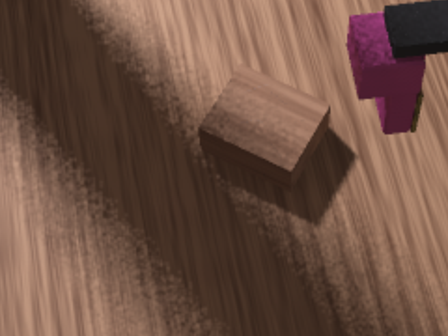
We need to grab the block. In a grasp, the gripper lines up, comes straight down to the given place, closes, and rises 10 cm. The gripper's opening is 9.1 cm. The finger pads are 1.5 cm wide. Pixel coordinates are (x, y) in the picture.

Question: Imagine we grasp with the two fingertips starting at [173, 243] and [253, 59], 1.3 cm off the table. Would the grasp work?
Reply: Yes
